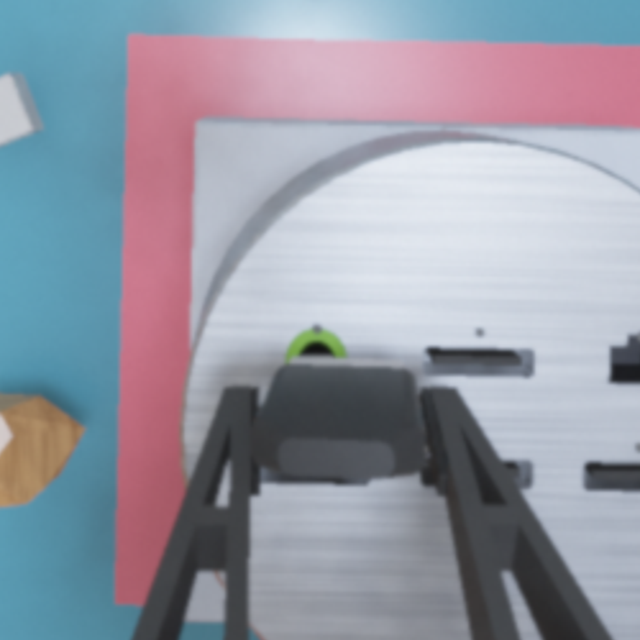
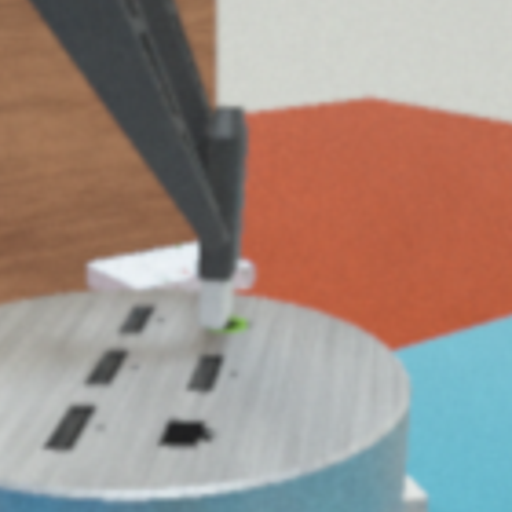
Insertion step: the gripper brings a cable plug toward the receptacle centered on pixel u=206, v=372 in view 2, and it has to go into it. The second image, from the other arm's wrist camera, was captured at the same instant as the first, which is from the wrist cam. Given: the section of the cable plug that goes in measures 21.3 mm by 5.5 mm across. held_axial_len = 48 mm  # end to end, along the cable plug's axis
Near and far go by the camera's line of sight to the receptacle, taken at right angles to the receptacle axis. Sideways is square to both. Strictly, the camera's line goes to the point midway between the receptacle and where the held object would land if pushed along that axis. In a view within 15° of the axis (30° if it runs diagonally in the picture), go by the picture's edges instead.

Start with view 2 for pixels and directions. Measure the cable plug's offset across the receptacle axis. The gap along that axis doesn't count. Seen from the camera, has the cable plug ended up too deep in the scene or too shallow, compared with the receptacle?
Too deep

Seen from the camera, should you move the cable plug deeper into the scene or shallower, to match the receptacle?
Shallower

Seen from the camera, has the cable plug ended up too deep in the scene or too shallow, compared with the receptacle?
Too deep

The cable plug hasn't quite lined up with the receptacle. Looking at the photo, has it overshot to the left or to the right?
It has overshot to the right.

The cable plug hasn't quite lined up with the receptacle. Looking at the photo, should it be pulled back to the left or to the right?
It should be pulled back to the left.

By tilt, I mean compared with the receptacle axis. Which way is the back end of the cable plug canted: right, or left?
It's canted right.

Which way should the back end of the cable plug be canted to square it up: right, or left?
It should be canted left.

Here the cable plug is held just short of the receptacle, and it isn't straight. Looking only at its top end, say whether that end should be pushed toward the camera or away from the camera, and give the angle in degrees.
Toward the camera, 7°

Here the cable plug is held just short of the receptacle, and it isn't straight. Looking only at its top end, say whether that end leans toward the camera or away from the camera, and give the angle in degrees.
Away from the camera, 7°

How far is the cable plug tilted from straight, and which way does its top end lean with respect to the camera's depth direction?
7 degrees, top end away from the camera
